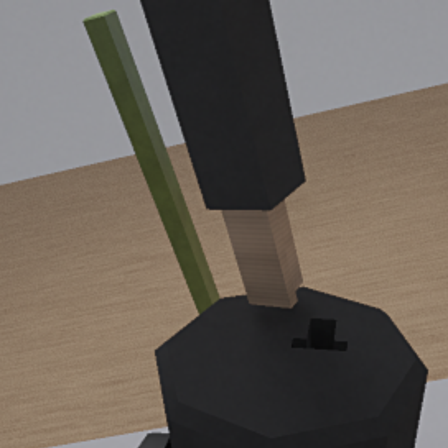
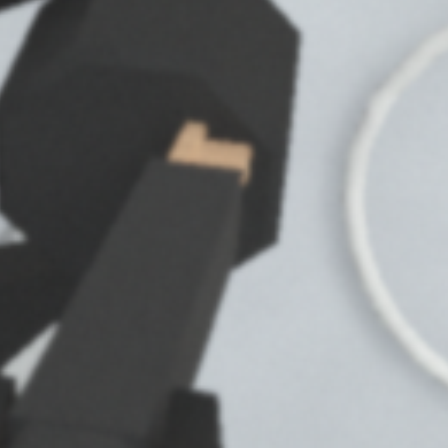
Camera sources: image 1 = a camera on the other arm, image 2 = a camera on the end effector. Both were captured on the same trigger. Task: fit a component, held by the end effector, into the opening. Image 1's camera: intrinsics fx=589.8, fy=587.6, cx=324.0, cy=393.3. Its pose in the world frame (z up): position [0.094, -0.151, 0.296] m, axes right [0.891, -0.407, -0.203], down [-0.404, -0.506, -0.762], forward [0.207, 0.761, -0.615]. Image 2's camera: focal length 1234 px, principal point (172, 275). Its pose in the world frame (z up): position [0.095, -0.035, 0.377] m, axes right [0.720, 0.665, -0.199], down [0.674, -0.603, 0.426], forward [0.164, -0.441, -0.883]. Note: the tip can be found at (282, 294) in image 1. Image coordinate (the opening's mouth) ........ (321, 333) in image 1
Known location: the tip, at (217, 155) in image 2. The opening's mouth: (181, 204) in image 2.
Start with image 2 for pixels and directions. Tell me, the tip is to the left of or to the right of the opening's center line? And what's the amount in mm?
right, 2.7 mm
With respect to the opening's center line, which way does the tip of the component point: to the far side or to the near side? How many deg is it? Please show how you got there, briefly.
If it were straight, the component would be seen about 34° from end-on
It's seen about 23° from end-on
Its back end leans 34 - 23 = 11° to the near side, so its tip points to the far side
Final answer: far side, 11 degrees
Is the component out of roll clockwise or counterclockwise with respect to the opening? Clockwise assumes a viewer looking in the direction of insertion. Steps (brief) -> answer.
Across its tip, its midline runs from (185, 151) to (249, 159)
Matched to the opening, that would run from (187, 163) to (247, 148)
So it's rolled about 22° clockwise
Final answer: clockwise
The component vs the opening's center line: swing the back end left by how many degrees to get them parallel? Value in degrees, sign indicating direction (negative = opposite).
-5
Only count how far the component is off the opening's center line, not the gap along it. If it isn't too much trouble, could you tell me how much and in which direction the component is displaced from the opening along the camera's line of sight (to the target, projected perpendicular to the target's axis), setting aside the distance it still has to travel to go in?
8.2 mm toward the camera
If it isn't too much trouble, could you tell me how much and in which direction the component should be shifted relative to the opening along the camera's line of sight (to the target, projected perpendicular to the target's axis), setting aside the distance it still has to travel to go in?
8.2 mm away from the camera
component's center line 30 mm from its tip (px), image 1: (218, 45)
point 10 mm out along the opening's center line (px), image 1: (323, 263)
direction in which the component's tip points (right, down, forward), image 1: [0.18, 0.77, 0.62]
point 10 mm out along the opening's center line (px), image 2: (168, 261)
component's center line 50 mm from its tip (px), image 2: (102, 421)
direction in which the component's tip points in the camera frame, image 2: [0.19, -0.44, 0.88]
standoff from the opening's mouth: 1.7 mm
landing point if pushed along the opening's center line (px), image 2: (219, 147)
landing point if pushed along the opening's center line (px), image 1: (282, 304)
